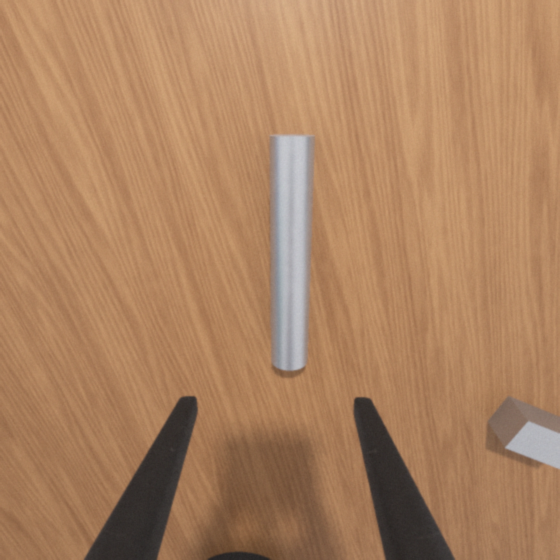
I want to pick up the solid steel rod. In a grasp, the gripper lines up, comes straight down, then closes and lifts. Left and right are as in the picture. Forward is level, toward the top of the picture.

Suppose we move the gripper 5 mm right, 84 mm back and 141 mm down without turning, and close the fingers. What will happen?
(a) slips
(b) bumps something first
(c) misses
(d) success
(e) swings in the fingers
c

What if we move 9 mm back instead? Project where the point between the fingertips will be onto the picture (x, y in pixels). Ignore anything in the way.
[275, 431]

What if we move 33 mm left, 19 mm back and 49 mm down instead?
[195, 360]

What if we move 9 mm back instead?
[275, 431]

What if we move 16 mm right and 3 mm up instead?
[337, 414]
